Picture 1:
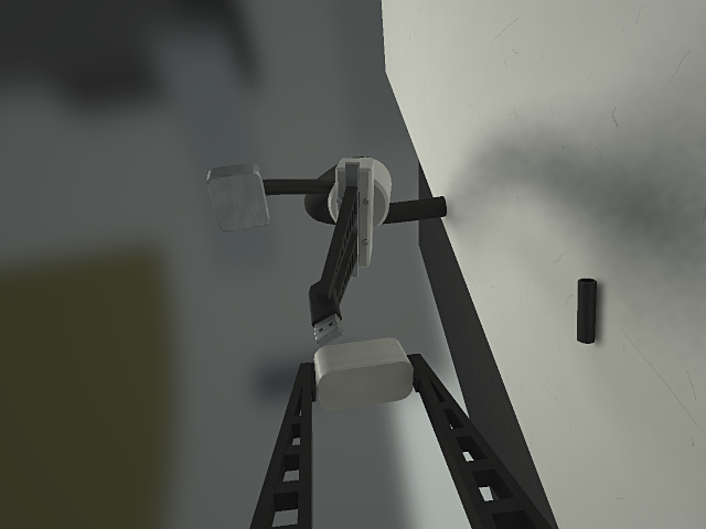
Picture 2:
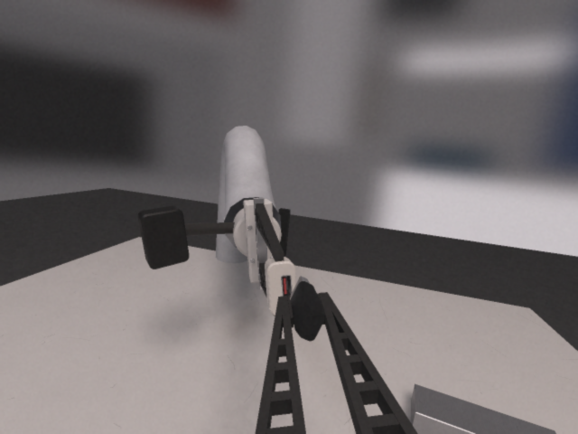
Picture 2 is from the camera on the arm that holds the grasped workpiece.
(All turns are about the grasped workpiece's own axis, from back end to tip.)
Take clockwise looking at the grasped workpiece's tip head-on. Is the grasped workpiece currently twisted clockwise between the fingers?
No
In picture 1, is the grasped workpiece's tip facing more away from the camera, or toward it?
Toward
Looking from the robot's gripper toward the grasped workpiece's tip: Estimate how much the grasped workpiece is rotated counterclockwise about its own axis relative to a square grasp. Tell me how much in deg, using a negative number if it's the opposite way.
-30
